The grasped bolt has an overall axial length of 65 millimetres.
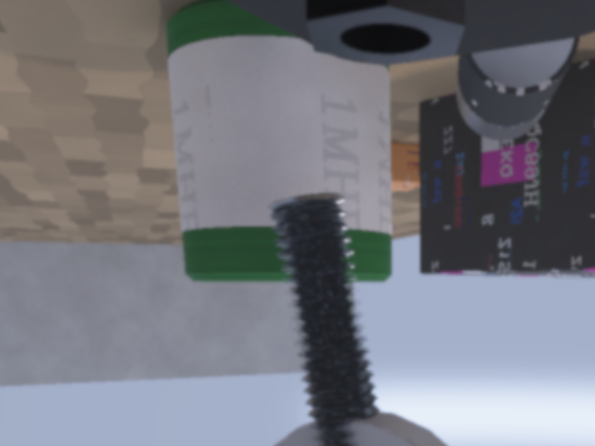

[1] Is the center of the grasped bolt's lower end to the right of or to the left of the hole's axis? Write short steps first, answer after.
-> Tip at (306, 200), hole at (385, 39)
Gap along the axis ≈ 16.8 mm
Pushed straight in, it lands at (300, 53)
Its miss has a component of 86.1 px to the left
Scale that way ≈ 8.55 px/mm
Offset = 86.1 / 8.55 = 10.1 mm
Answer: Left

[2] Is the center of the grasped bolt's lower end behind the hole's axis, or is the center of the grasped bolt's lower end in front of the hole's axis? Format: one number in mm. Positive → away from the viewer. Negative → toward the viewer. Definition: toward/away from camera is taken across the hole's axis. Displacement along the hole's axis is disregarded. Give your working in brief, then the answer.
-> Tip at (306, 200), hole at (385, 39)
Gap along the axis ≈ 16.8 mm
Pushed straight in, it lands at (300, 53)
Its miss has a component of 17.4 px away from the viewer
Scale that way ≈ 2.81 px/mm
Offset = 17.4 / 2.81 = 6.2 mm
Answer: 6.2

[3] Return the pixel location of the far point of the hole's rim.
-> (383, 54)

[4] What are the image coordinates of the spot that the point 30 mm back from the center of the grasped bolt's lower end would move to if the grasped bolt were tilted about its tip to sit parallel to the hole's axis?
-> (315, 432)

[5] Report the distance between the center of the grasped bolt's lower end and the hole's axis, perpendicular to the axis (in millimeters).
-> 11.8 mm
